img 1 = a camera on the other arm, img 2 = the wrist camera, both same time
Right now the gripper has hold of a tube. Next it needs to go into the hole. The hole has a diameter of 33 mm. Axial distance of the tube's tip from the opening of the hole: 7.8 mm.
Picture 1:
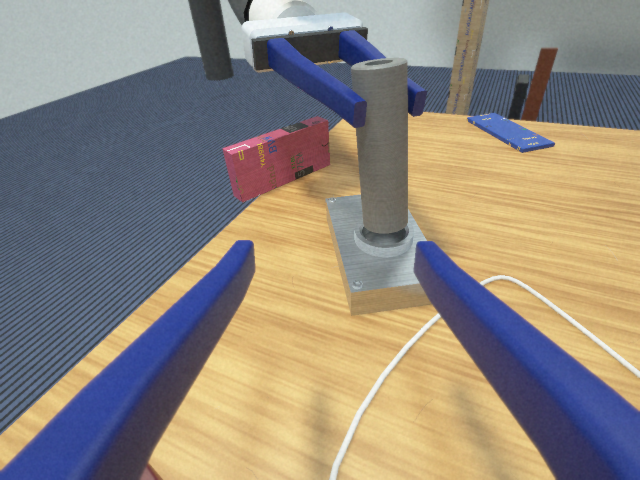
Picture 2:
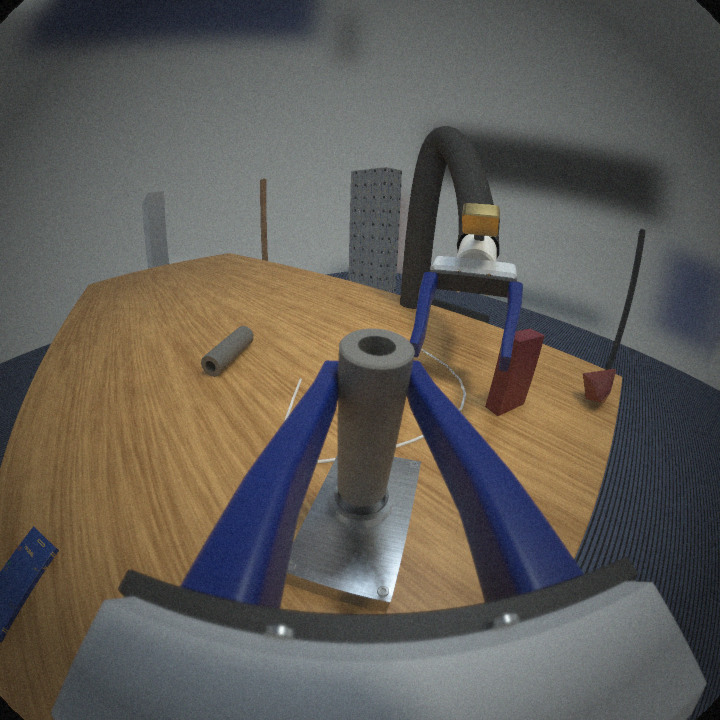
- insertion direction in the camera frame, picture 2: [-0.03, 0.89, 0.46]

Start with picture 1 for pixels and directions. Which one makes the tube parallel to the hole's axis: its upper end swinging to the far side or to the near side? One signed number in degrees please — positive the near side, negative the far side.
5

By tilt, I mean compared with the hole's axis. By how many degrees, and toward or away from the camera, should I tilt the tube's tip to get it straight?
5 degrees, away from the camera.
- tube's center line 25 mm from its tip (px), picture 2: (364, 463)
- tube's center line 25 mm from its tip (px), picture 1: (384, 191)
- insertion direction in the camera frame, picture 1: [0.06, 0.79, 0.62]
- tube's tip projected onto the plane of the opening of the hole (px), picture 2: (361, 492)
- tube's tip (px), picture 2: (362, 485)
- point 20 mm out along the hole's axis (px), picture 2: (362, 475)

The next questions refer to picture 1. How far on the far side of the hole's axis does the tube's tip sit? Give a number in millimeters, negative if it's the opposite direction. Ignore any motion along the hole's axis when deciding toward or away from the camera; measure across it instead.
-1.1

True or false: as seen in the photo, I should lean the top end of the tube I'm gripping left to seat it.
False

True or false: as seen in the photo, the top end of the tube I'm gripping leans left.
True
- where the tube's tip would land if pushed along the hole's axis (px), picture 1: (384, 230)
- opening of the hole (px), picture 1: (383, 229)
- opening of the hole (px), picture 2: (361, 494)
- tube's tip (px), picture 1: (385, 221)
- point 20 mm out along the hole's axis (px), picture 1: (385, 207)
